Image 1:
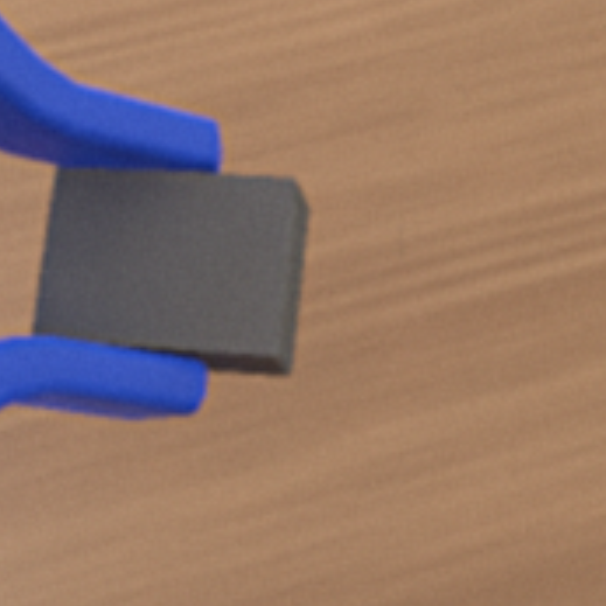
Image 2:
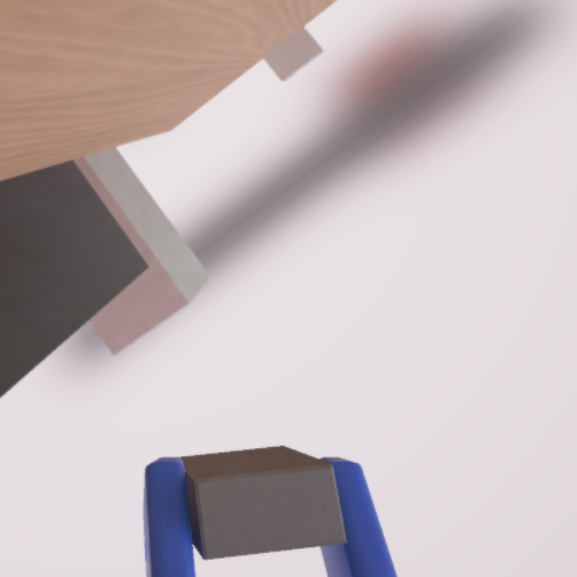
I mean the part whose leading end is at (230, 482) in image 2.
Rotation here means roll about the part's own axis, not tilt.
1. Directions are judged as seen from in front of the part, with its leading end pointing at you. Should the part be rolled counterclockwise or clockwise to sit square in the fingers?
counterclockwise

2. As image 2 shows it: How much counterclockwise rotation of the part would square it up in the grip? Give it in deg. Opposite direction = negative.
-5.4
